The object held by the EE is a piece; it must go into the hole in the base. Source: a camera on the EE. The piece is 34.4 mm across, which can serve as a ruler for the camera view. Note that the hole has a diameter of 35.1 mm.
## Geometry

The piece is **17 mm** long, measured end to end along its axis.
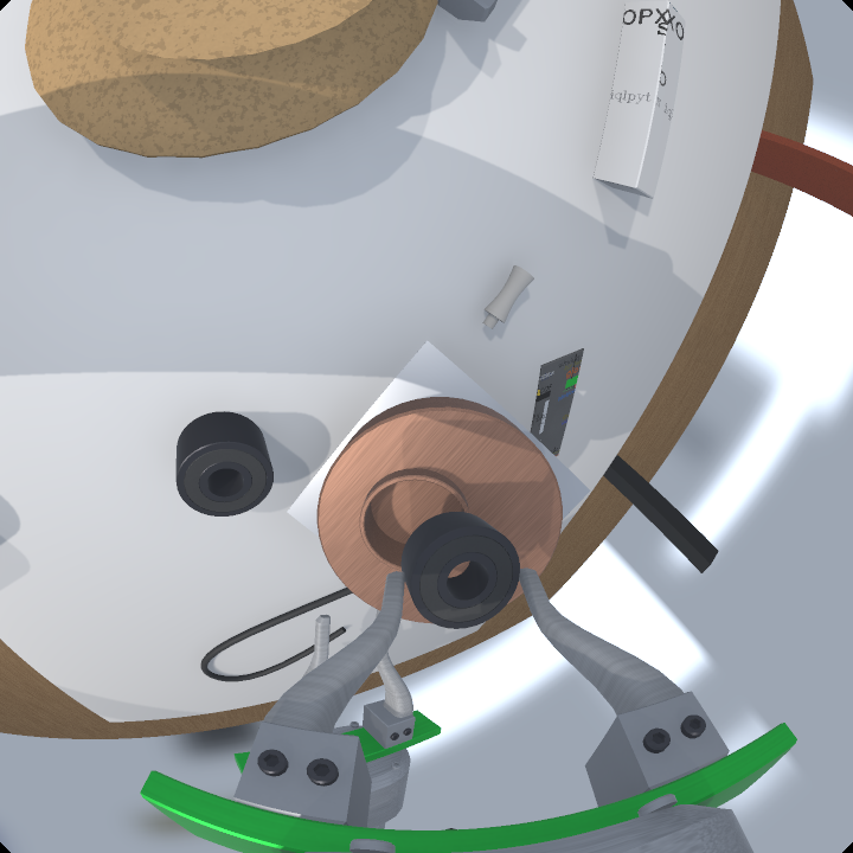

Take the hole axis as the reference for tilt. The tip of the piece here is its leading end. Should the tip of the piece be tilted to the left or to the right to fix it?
The tip should be tilted to the right.

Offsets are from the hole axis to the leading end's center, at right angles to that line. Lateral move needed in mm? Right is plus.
-12.1 mm

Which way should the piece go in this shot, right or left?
It should go left.

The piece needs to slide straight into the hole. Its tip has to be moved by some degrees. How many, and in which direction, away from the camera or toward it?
11 degrees, toward the camera.

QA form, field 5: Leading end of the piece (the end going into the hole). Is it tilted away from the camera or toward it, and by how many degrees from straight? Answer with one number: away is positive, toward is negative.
11°

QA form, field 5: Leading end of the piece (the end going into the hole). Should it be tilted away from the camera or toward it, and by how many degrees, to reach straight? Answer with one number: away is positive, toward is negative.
-11°

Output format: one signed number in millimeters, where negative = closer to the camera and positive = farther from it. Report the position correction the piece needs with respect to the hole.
-9.3
